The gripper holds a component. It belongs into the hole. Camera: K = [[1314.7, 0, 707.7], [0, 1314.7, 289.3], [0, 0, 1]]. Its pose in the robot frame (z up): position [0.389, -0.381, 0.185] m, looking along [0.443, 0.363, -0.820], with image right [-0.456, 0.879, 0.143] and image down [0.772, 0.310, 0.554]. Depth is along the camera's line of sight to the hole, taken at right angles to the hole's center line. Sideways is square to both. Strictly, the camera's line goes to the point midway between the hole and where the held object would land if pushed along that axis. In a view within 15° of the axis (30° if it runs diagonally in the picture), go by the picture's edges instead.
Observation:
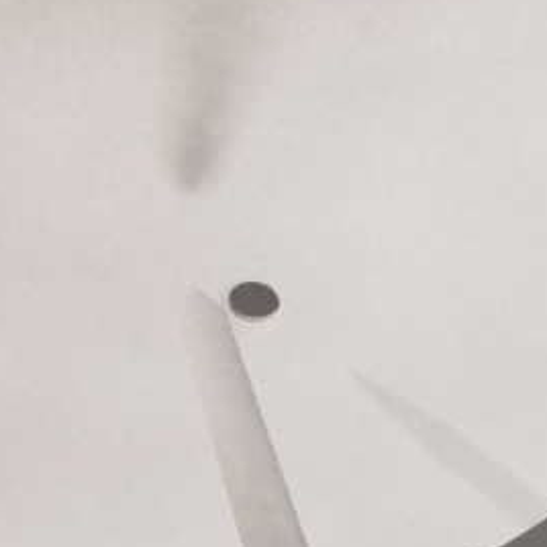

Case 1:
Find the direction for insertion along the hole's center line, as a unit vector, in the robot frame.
[0.00, 0.00, -1.00]

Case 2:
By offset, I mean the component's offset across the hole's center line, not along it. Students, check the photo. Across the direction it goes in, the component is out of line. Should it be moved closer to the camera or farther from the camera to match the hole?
Farther

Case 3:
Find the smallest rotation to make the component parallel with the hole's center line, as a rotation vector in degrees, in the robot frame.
[16, 9, 0]

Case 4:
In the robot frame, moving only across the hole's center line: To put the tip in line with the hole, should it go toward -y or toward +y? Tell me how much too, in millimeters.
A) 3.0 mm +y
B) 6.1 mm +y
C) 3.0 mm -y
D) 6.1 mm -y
B

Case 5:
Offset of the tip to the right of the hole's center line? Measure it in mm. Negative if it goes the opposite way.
-5.6

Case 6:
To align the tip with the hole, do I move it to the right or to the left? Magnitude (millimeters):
Right, 5.6 mm

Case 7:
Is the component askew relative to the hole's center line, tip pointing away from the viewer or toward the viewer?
Away

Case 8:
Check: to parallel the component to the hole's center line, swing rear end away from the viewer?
Yes

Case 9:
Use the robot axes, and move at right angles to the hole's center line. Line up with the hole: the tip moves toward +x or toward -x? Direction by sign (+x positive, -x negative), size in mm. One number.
6.7

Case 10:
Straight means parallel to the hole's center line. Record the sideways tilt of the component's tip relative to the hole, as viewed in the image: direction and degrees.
Left, 16°
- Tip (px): (192, 288)
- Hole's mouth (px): (252, 307)
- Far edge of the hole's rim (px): (246, 326)
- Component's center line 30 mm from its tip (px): (256, 487)
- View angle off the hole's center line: 35°
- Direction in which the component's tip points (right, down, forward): [-0.45, -0.49, 0.75]
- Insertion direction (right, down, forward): [-0.14, -0.55, 0.82]
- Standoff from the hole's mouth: 9.4 mm
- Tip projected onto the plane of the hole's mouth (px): (210, 234)
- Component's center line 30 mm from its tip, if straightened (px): (117, 520)
